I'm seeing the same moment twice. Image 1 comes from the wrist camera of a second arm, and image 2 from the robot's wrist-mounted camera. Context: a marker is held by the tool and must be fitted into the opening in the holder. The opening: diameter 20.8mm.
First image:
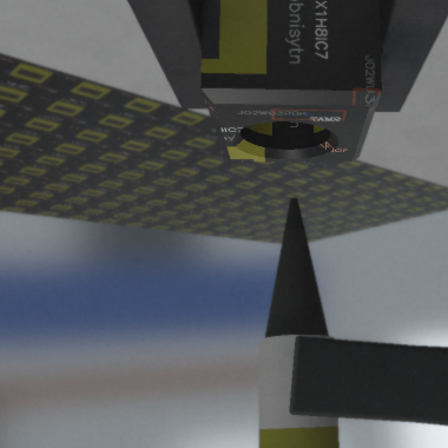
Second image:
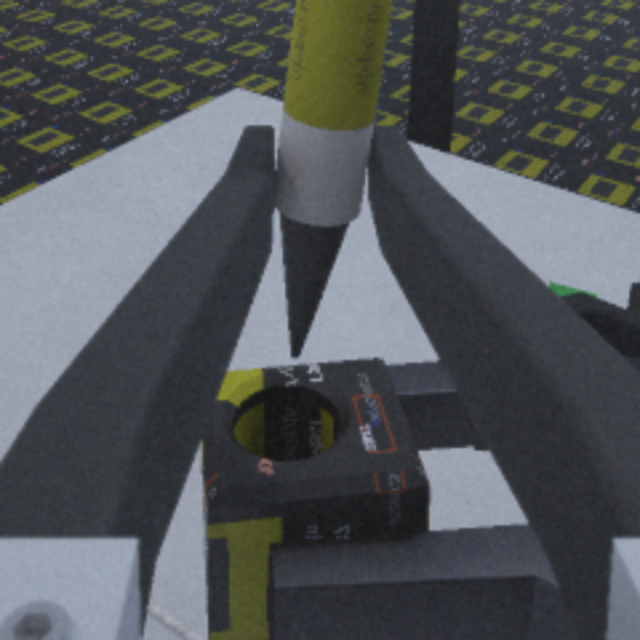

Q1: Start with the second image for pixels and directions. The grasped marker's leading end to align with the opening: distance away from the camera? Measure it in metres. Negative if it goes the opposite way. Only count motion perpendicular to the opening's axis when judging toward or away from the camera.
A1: 0.002
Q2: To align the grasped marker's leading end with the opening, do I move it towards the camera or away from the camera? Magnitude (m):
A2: Away, 0.002 m
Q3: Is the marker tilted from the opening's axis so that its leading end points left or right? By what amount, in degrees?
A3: Left, 7°
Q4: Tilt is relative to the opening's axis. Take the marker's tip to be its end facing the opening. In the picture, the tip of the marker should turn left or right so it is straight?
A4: right
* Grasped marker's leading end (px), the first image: (294, 198)
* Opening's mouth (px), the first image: (285, 142)
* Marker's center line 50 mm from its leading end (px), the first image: (299, 433)
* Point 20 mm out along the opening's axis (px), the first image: (285, 227)
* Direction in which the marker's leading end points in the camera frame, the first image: [-0.04, -0.96, 0.28]
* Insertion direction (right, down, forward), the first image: [-0.01, -0.98, 0.17]
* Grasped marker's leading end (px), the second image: (295, 356)
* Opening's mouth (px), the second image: (286, 412)
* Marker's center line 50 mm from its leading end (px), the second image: (329, 105)
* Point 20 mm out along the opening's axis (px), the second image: (286, 321)
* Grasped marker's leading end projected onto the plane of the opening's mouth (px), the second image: (295, 419)
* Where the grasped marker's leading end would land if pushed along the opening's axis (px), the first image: (294, 140)
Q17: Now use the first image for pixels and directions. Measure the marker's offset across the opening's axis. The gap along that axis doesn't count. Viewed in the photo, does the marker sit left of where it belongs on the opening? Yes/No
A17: No
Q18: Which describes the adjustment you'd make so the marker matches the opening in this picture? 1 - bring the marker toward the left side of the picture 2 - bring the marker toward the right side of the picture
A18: 1
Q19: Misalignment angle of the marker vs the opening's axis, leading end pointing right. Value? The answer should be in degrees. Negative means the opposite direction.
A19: -1
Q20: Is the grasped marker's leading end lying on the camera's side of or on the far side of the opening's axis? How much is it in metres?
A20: Camera's side, 0.001 m
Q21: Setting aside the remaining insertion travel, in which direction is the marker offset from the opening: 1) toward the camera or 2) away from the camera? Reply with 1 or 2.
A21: 1
